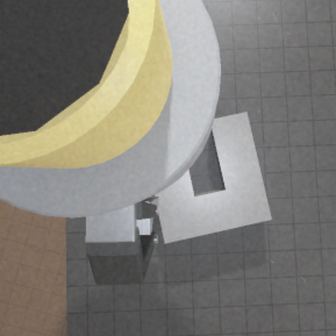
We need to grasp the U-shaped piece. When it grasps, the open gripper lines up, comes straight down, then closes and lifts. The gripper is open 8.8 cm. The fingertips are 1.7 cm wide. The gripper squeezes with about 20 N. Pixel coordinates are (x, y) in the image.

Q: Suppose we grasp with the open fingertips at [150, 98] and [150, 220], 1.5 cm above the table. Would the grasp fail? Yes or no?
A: Yes
